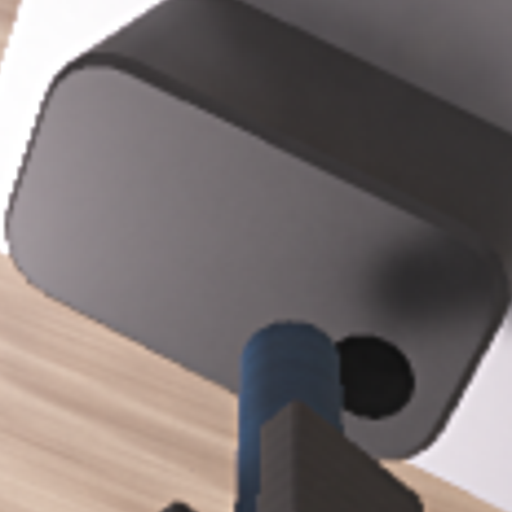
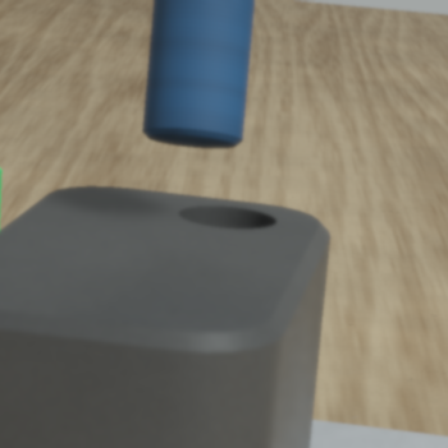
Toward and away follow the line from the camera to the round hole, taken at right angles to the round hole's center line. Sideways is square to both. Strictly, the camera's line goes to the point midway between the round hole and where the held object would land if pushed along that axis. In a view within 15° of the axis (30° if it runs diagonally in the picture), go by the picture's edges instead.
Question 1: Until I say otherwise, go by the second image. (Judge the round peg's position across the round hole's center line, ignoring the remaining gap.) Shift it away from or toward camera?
Away
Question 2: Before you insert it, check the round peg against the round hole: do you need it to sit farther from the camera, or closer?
Farther
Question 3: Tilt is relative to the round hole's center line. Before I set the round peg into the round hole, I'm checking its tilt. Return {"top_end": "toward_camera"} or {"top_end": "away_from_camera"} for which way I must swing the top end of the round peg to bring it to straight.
{"top_end": "toward_camera"}
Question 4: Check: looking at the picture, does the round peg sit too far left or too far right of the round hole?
Too far left
